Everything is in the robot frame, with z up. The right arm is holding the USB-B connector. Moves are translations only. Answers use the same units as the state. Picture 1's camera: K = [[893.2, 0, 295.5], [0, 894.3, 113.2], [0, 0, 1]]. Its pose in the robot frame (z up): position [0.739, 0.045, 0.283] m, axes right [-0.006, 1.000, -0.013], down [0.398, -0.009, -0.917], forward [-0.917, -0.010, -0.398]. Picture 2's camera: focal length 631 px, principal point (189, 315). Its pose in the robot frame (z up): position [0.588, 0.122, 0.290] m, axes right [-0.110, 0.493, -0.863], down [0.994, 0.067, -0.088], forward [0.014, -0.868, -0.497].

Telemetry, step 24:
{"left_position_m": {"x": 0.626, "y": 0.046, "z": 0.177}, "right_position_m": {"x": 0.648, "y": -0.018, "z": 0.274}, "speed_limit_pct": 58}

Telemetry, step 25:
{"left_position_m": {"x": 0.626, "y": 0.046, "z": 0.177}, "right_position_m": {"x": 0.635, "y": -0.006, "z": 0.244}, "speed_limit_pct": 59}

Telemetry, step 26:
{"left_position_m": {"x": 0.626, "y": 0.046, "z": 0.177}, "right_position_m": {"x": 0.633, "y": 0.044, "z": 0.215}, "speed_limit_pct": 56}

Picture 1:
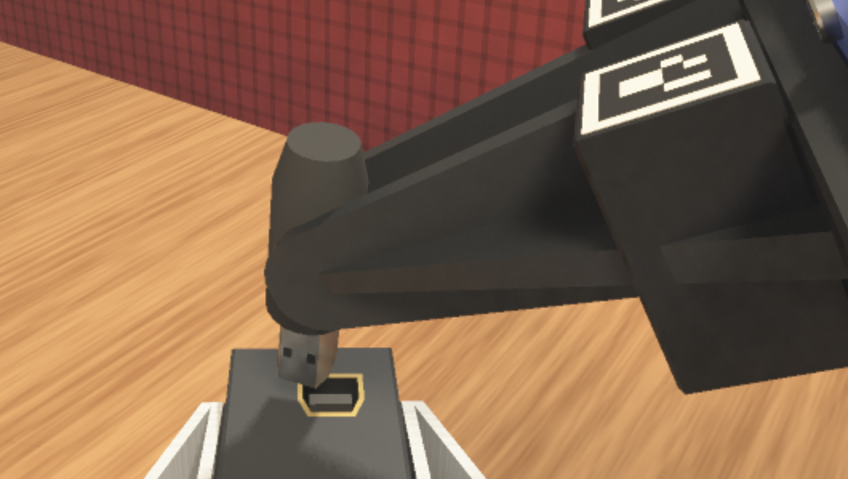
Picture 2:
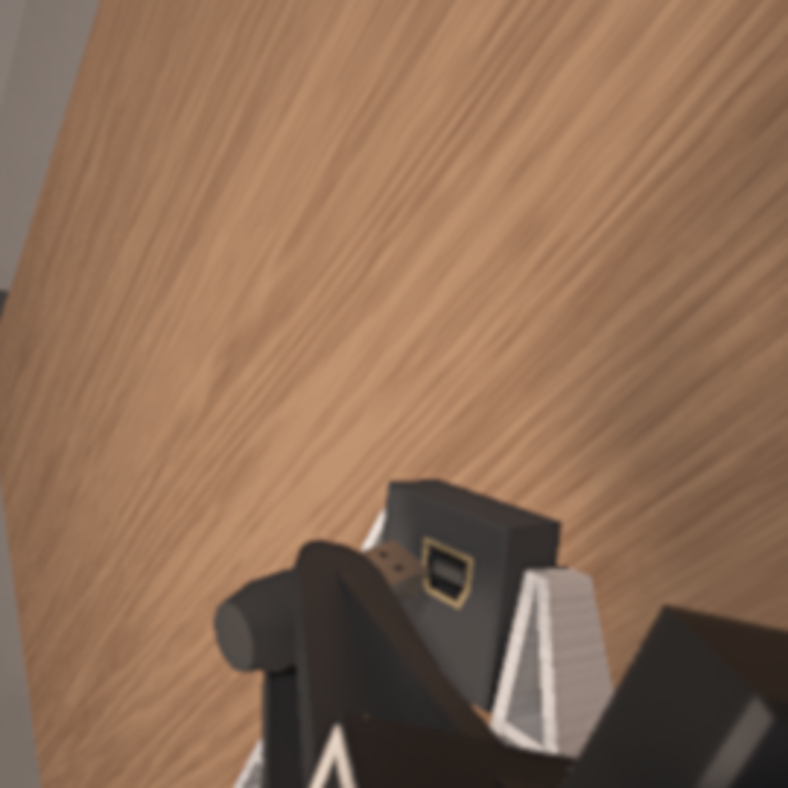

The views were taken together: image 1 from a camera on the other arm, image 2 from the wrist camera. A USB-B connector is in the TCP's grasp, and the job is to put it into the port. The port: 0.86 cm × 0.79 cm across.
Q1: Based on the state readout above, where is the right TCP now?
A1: {"x": 0.633, "y": 0.044, "z": 0.215}
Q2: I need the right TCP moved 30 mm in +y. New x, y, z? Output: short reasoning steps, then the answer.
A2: Now at {"x": 0.633, "y": 0.044, "z": 0.215}
Move by {"x": 0.000, "y": 0.030, "z": 0.000}
x: 0.633 + 0.000 = 0.633
y: 0.044 + 0.030 = 0.074
z: 0.215 + 0.000 = 0.215
Final answer: {"x": 0.633, "y": 0.074, "z": 0.215}
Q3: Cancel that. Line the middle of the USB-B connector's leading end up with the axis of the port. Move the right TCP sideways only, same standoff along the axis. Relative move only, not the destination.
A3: {"x": 0.000, "y": 0.004, "z": 0.000}
